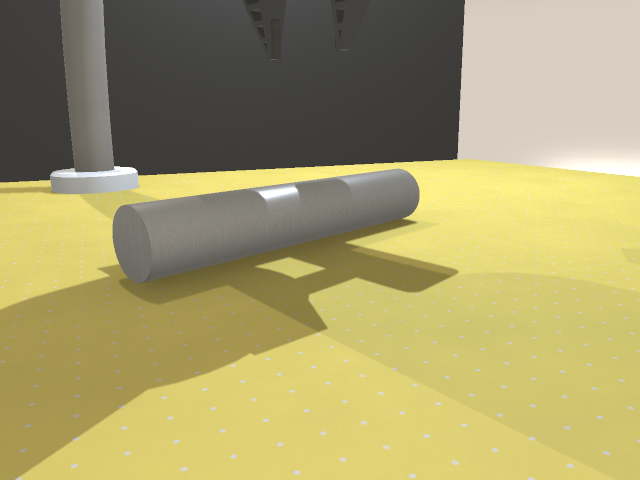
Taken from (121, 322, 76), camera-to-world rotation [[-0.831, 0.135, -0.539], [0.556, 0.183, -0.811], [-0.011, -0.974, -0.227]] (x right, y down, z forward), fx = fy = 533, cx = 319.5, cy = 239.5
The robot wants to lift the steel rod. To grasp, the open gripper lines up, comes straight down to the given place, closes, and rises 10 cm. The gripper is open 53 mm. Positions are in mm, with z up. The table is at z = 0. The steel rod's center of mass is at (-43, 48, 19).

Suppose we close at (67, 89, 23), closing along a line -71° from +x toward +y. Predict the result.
The fingers miss it, and close on air.
